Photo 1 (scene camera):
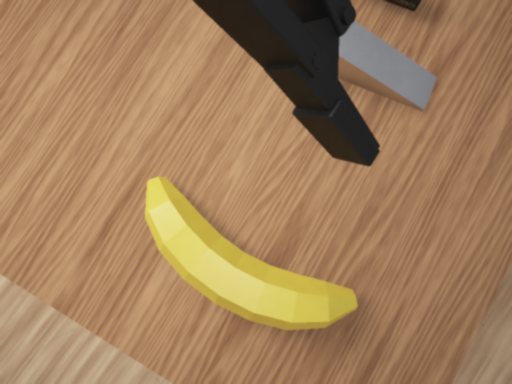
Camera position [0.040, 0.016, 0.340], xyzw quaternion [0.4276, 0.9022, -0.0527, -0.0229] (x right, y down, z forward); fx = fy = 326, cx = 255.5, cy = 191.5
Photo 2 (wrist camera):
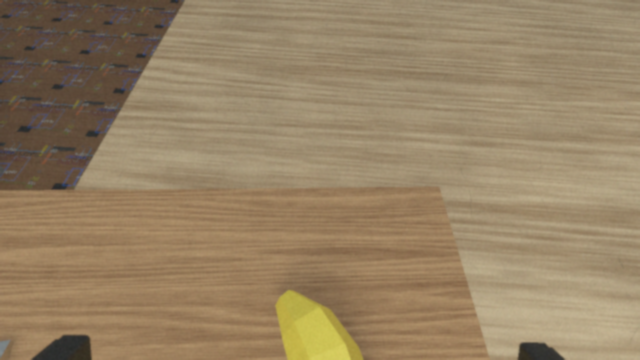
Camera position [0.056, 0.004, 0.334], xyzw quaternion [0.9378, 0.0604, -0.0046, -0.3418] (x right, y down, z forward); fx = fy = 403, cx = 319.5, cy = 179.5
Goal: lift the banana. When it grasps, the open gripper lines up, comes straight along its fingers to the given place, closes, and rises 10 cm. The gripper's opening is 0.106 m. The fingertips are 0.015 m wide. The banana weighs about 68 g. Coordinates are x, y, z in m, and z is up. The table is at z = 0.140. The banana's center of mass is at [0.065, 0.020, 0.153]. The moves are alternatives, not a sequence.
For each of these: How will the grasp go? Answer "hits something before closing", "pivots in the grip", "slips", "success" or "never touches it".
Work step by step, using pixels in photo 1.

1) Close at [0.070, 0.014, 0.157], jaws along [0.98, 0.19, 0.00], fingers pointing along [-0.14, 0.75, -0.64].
Open fingertips: [170, 359] and [265, 186]
Their height above the table: 0.017 m
Way in: clear.
The fingers overlap it by 0.024 m from their tips.
Width at the pads: 0.032 m
Once gripped, the pads press on it about 10° from head-on.
Weight: about 68 g
Center of mass: [235, 268]
The pads can hold that.
Answer: success

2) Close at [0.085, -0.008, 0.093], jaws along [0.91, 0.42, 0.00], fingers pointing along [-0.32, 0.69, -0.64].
Open fingertips: [174, 328] and [212, 188]
Their height above the table: -0.047 m
Way in: a finger hits the table at [96, 142].
Answer: hits something before closing

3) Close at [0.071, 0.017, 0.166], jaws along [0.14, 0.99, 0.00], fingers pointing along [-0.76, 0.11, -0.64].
Open fingertips: [156, 202] and [291, 356]
Their height above the table: 0.026 m
Way in: a finger hits the banana at [149, 210].
Answer: hits something before closing
